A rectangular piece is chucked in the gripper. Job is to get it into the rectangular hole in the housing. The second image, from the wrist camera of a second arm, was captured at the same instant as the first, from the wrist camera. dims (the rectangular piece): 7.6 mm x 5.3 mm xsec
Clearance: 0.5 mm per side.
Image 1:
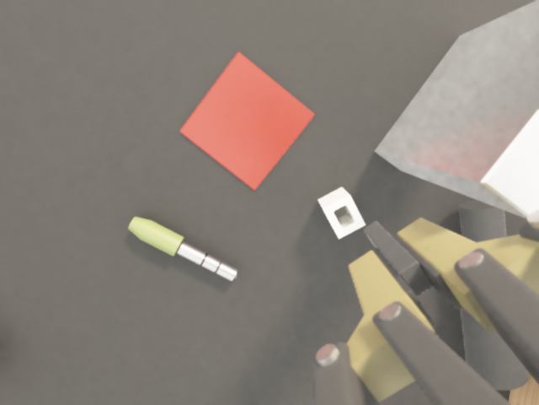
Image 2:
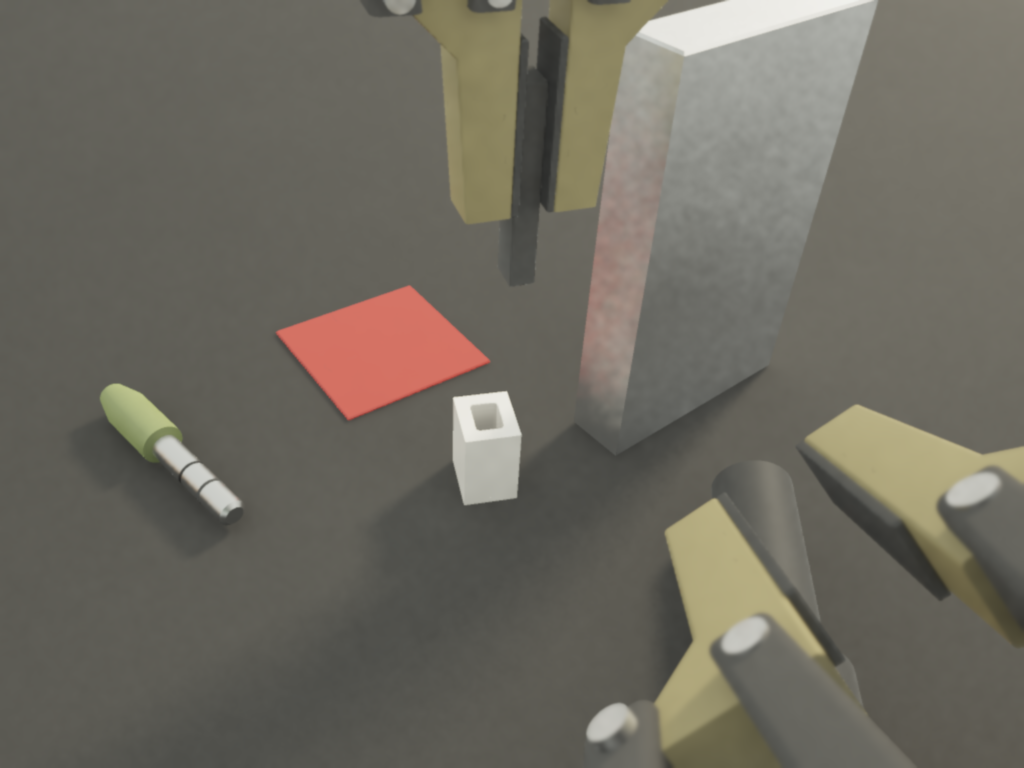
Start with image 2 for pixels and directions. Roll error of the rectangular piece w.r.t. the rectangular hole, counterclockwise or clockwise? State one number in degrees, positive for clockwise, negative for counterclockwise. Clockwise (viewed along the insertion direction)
-7
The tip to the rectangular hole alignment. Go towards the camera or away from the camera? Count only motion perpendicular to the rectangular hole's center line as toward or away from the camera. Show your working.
Image 2: tip at (515, 275), rectangular hole at (486, 416)
Image 1: tip at (375, 233), rectangular hole at (344, 216)
Let g be the gap along the axis, d the offset away from image 2's camera, and s the offset to the right in image 2
s ≈ 4.6 mm
In image 2 it looks 28.0 mm out along the axis: 0.74 g + 0.68 d - 0.01 s = 28.0
In image 1 it looks 10.5 mm out along the axis: 0.28 g - 0.89 d + 0.37 s = 10.5
Solving: g = 36.4 mm, d = 1.6 mm
So: towards
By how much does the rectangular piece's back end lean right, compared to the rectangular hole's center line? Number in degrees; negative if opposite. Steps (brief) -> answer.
Tip at (515, 275)
30 mm back along its center line: (523, 133)
If it were straight, that would be at (524, 133)
The difference has a component of 0.4 px left
At about 5.66 px/mm, that's 0.4 / 5.66 = 0.1 mm
Its back end leans asin(0.1 / 30) = 0° that way
So: 0
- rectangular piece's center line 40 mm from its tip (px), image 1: (415, 278)
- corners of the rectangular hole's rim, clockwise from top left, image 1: (332, 211), (346, 204), (355, 222), (342, 229)
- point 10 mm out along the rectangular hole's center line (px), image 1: (348, 222)
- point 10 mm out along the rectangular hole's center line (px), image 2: (488, 381)
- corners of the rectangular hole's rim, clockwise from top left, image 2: (469, 405), (496, 401), (504, 427), (476, 430)
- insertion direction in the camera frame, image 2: [-0.05, 0.76, 0.65]
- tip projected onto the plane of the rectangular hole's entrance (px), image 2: (507, 412)
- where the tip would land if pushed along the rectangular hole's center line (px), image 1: (354, 210)
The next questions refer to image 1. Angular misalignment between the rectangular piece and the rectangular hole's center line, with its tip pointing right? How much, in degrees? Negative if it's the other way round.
0
